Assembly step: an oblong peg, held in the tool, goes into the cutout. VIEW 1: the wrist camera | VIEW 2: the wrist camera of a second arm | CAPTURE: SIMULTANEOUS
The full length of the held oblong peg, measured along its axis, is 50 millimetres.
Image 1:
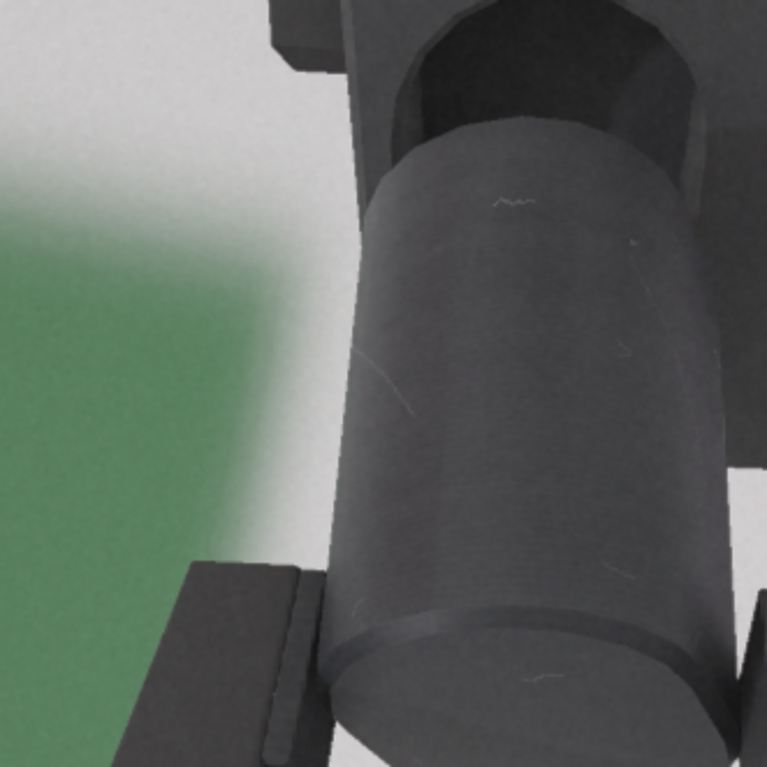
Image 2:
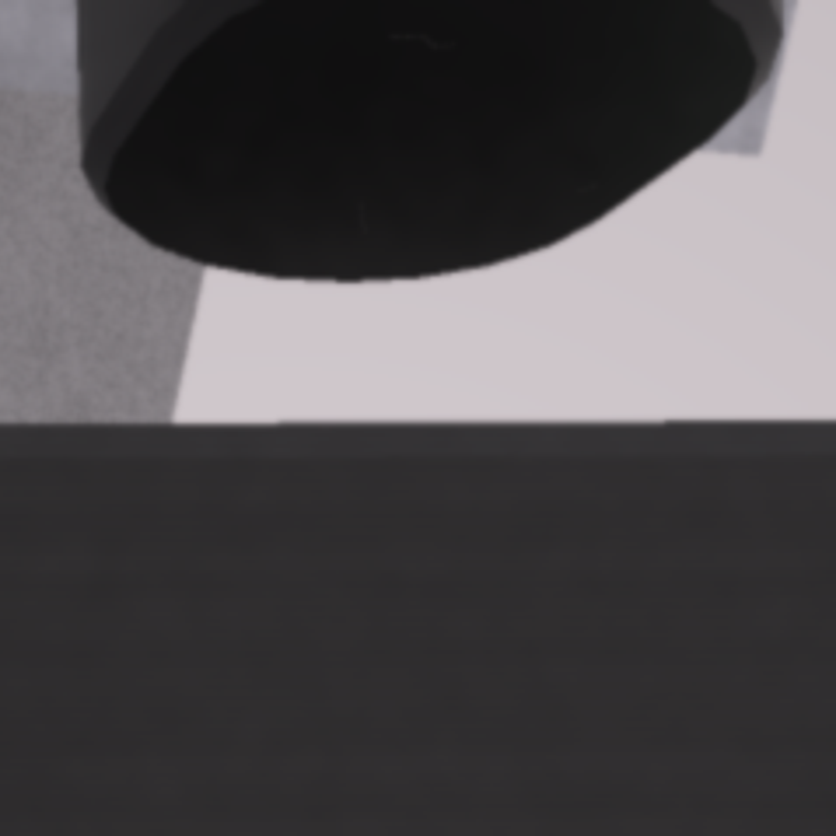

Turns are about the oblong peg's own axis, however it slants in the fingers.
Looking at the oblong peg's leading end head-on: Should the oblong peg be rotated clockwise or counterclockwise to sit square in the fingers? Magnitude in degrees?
21° counterclockwise

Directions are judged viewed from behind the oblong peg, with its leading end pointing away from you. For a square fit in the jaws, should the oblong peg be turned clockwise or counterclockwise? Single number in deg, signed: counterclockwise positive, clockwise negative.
-21

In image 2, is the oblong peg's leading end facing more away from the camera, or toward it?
toward

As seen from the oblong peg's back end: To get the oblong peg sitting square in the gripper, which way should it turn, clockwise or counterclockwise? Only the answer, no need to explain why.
clockwise

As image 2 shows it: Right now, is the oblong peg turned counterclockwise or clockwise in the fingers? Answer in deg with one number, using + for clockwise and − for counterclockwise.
21
